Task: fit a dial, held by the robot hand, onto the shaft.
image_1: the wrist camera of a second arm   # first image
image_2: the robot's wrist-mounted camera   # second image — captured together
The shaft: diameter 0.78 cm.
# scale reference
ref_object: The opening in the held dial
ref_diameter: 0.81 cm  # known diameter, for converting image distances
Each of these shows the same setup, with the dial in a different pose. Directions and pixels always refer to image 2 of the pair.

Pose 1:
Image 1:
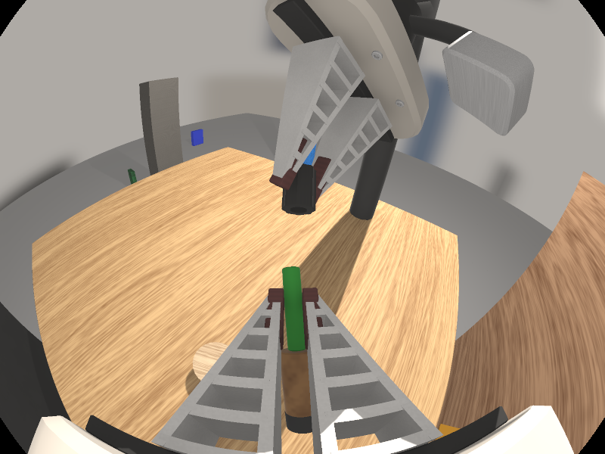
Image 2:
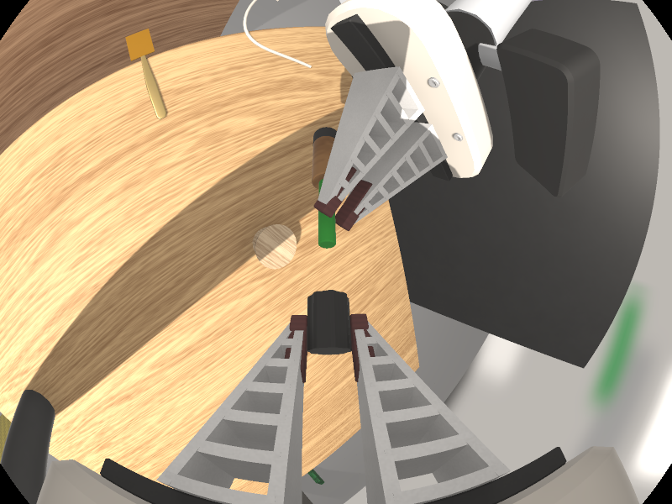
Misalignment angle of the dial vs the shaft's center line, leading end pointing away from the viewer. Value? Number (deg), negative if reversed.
8
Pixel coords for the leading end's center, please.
[328, 297]
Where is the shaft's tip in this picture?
[327, 245]

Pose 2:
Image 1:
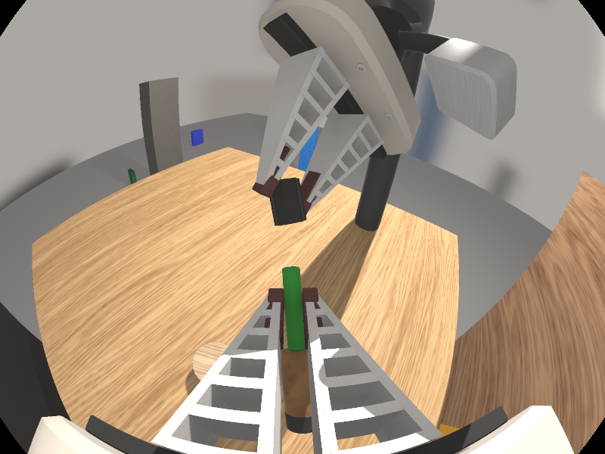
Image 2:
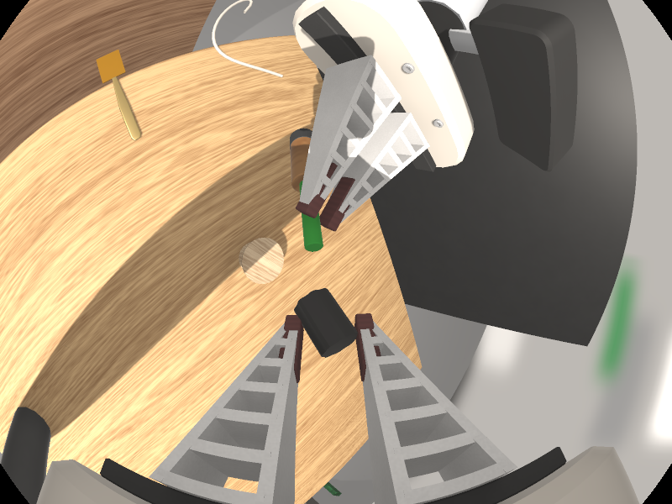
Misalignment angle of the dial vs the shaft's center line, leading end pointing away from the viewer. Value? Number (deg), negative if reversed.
10
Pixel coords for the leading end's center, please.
[312, 301]
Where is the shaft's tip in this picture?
[314, 247]

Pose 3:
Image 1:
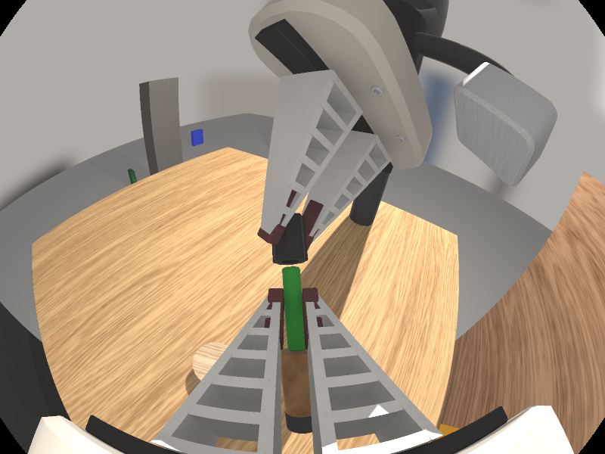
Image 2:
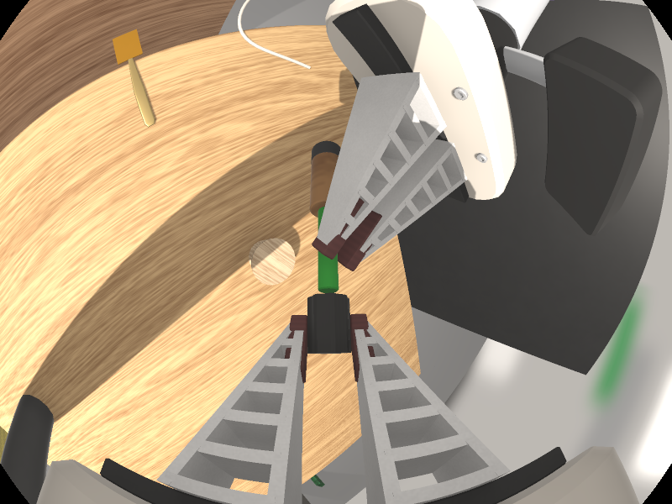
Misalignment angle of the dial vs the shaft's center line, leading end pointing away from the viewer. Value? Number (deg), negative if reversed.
0
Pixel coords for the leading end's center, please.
[328, 298]
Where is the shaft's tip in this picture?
[328, 290]

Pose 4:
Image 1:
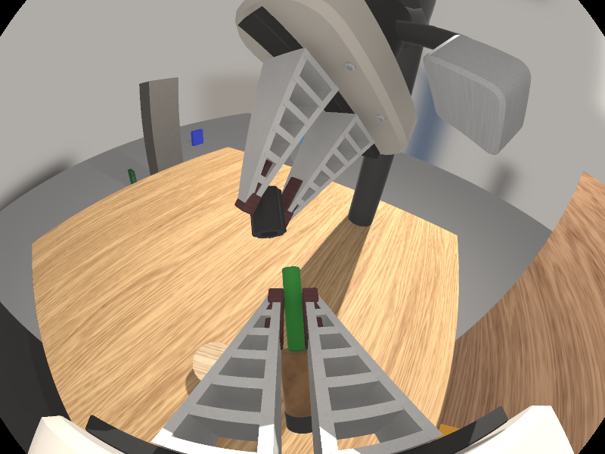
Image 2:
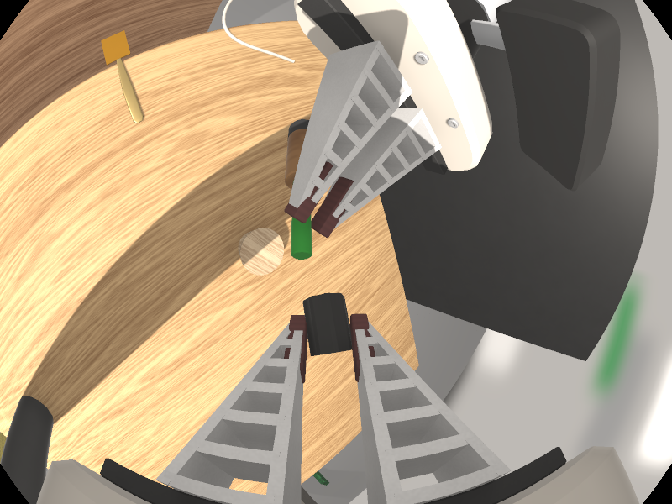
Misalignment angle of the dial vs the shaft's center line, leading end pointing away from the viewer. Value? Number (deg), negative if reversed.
0
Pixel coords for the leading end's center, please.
[323, 298]
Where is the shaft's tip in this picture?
[301, 255]

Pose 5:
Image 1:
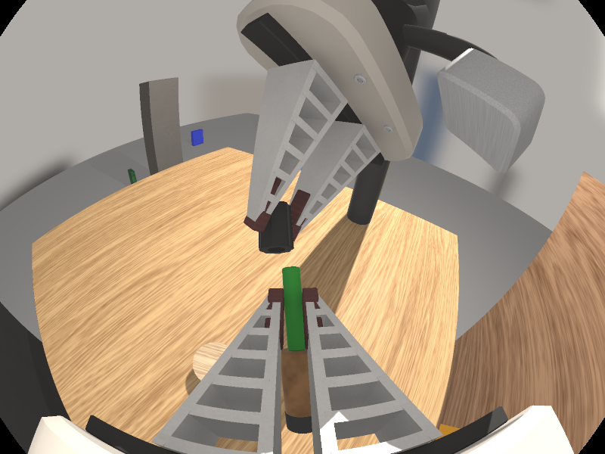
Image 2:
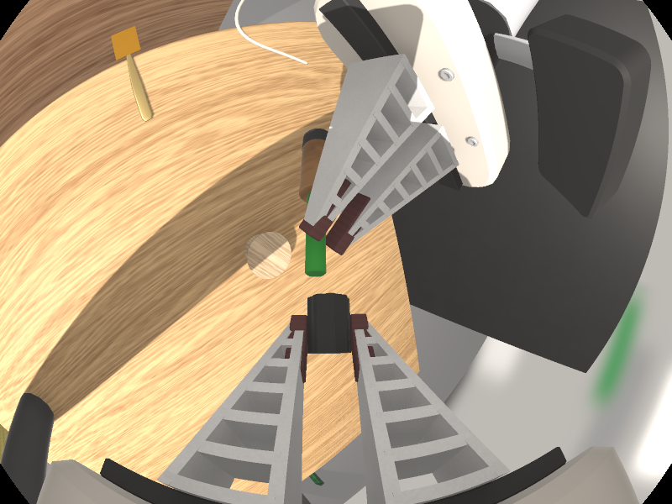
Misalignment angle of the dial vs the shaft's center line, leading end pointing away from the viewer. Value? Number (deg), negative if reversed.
0
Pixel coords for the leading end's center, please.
[328, 298]
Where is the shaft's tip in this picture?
[315, 273]

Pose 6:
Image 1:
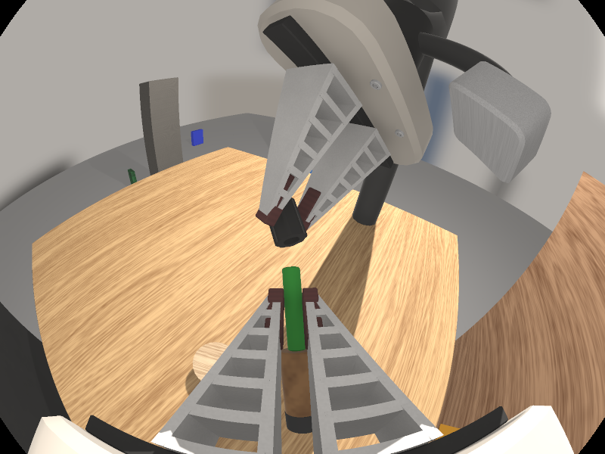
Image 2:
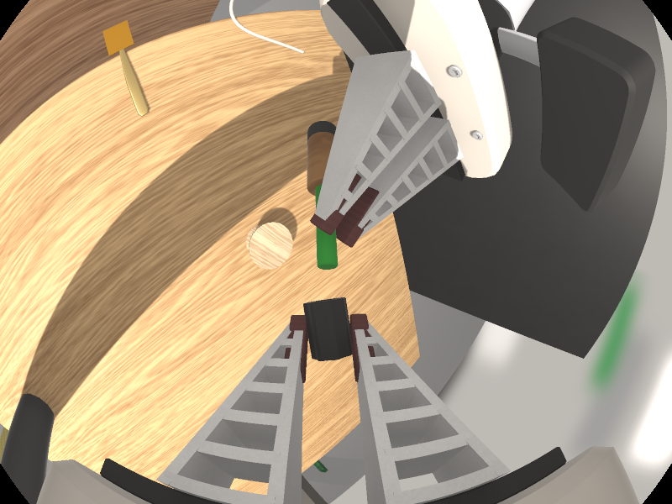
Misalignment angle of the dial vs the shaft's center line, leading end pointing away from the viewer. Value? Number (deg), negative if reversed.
-13
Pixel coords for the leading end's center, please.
[324, 300]
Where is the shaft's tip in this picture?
[327, 266]
